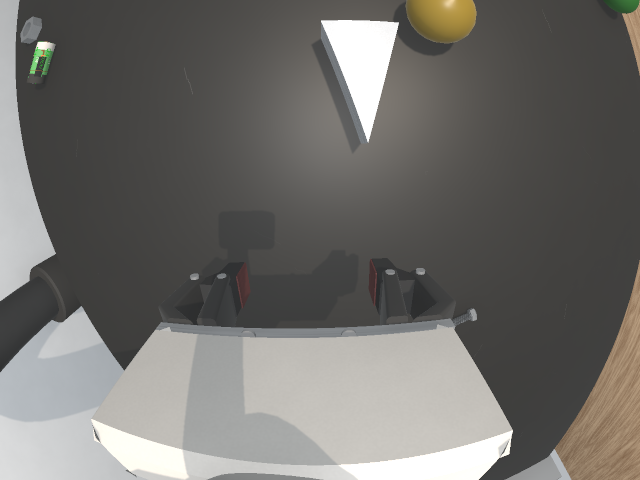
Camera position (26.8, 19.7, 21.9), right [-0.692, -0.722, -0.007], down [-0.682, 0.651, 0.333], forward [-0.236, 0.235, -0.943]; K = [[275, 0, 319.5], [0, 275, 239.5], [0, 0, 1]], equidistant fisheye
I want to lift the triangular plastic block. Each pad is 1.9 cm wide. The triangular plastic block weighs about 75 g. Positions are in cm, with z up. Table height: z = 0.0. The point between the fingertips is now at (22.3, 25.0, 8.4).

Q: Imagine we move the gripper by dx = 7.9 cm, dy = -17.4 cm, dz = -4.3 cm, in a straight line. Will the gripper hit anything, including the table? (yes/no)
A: yes

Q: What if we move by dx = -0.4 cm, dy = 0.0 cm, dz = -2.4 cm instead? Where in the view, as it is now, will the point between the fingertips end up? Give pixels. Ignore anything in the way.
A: (314, 263)

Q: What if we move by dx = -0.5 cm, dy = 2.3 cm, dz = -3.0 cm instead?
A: (291, 281)

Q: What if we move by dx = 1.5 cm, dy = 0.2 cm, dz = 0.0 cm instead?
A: (285, 260)

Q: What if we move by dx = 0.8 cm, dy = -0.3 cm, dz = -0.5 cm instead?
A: (301, 259)

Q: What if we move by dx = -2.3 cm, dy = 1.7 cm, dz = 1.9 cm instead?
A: (314, 338)

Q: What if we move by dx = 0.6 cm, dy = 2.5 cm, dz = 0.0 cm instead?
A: (269, 295)

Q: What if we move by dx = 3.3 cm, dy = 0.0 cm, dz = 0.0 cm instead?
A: (264, 235)

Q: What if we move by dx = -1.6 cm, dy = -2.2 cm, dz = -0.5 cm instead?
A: (356, 266)
